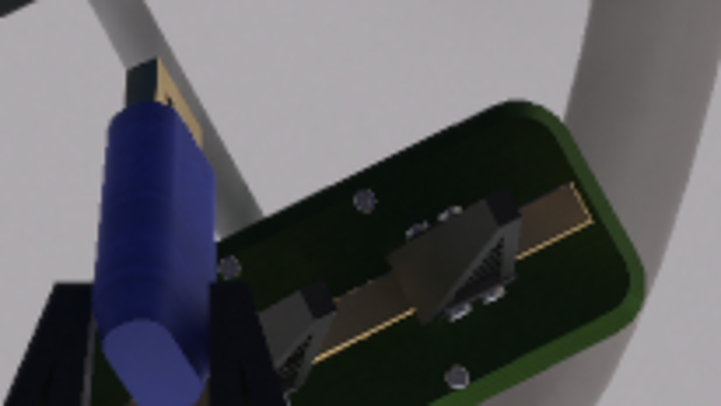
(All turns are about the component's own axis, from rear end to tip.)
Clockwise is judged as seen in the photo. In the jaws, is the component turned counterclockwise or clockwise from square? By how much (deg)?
counterclockwise, 26 degrees
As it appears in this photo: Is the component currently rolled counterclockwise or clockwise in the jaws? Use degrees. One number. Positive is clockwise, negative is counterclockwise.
-26
